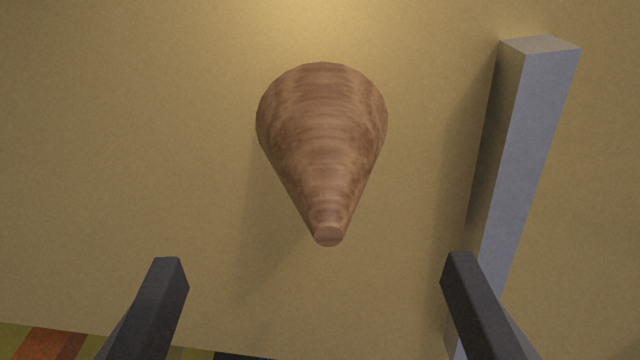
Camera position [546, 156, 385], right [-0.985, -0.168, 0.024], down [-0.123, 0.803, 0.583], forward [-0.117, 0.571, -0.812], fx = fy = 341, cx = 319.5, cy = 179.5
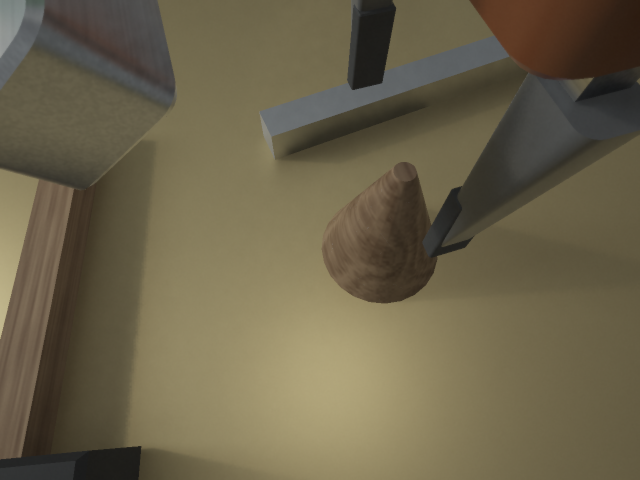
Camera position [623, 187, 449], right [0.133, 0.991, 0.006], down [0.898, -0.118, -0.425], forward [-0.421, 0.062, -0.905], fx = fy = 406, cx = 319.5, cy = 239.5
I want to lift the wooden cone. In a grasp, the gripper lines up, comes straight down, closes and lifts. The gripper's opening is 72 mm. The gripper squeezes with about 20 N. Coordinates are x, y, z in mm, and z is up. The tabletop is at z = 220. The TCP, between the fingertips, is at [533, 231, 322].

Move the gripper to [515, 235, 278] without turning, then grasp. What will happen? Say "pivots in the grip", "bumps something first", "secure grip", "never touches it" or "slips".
secure grip

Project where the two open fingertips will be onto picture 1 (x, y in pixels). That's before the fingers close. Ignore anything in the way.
[267, 193] and [447, 190]

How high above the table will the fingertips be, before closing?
58 mm

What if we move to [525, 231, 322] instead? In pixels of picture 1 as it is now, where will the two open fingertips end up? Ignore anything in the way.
[214, 275] and [468, 269]

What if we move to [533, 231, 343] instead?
[159, 343] and [470, 335]

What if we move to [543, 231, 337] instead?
[126, 316] and [424, 309]

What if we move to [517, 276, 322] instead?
[238, 357] and [438, 352]

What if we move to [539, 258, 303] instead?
[189, 276] and [384, 272]

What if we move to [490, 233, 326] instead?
[338, 300] and [585, 294]

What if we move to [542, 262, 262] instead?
[208, 209] and [361, 207]

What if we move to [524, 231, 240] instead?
[257, 135] and [407, 133]
